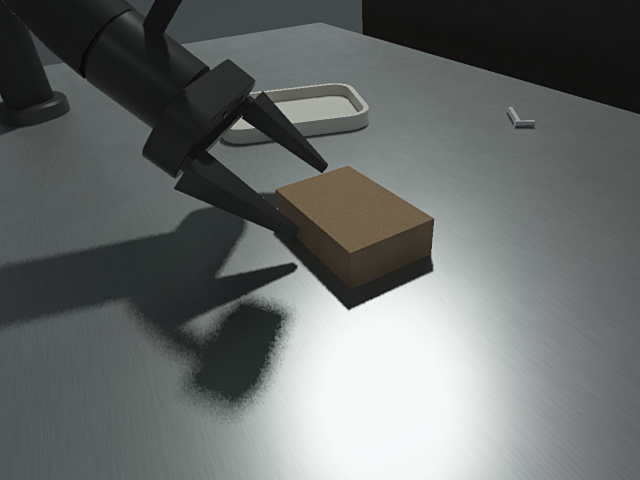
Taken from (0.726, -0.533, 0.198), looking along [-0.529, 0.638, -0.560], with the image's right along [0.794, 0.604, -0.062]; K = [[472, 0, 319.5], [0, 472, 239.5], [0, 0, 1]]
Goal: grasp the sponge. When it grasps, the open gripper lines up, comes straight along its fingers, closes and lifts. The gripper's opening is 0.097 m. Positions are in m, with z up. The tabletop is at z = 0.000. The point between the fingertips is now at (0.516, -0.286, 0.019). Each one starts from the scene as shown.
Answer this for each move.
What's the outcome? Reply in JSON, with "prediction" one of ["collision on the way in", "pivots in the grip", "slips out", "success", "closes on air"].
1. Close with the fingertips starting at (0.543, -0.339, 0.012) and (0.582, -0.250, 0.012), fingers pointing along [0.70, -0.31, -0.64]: {"prediction": "success"}
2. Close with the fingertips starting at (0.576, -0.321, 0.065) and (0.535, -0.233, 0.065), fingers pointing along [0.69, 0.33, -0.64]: {"prediction": "closes on air"}
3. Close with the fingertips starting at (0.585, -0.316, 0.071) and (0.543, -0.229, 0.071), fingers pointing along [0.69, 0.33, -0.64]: {"prediction": "closes on air"}
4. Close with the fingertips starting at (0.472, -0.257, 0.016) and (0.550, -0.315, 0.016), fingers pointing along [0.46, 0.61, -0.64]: {"prediction": "collision on the way in"}
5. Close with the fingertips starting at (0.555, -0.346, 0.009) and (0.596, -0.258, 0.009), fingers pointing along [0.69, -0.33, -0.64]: {"prediction": "success"}
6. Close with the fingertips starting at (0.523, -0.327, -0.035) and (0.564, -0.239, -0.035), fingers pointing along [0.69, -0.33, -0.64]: {"prediction": "collision on the way in"}
